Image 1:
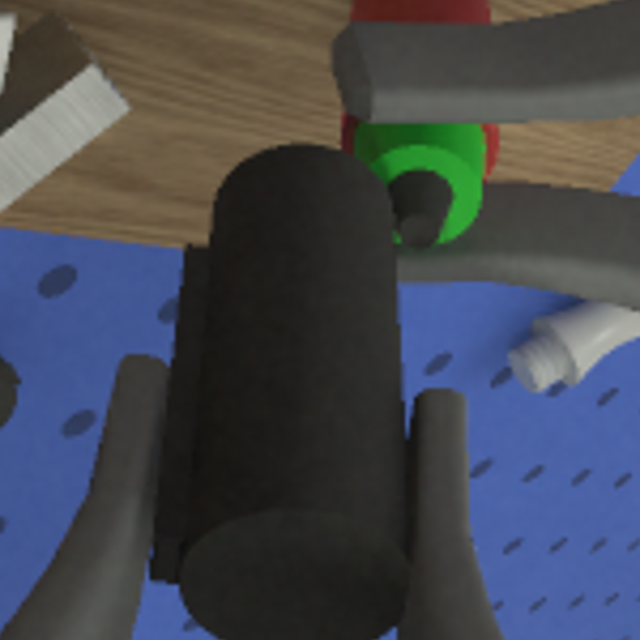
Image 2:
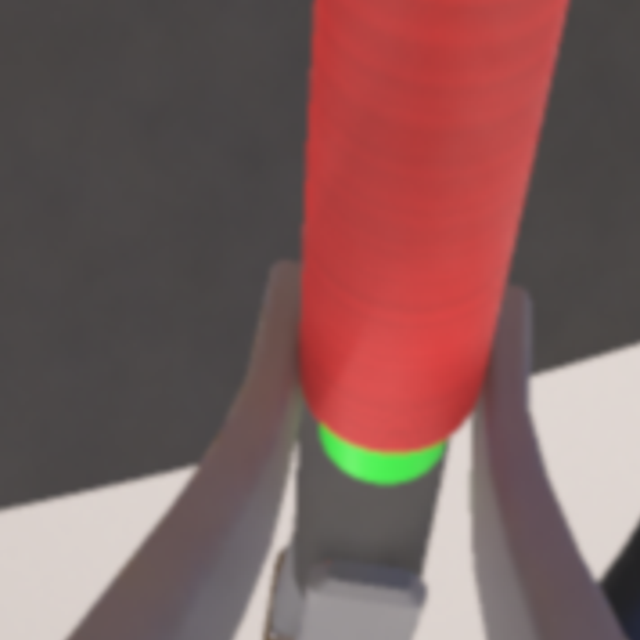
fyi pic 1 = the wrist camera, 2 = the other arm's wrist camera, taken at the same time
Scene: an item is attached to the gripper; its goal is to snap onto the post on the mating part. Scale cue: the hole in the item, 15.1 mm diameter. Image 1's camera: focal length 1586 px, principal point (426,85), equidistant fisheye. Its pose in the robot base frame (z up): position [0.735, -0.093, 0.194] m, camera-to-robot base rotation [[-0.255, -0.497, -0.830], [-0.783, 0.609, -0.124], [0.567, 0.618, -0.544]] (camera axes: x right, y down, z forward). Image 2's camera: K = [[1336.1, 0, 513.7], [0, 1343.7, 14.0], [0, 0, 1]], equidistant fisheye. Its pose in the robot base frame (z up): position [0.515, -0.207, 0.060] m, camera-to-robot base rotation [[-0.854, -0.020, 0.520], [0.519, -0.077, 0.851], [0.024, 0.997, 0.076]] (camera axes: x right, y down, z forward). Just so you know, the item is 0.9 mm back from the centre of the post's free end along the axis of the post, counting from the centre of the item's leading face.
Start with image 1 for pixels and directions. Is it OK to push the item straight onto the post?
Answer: No. Swing the item's back end 3° left, pivoting on its leading end. Shift the item 11.7 mm right and 1.7 mm away from the camera. Then push it straight on.
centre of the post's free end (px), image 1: (419,232)
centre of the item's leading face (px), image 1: (303,216)
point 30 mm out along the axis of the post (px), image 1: (417,441)
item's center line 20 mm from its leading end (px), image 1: (300,349)
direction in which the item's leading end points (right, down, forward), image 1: [-0.05, -0.53, 0.85]
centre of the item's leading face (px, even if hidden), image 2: (382,367)
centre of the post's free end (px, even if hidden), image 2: (380,456)
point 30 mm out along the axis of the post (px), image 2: (365,573)
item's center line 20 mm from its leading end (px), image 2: (370,462)
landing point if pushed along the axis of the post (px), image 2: (382,363)
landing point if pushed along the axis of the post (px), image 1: (303,211)
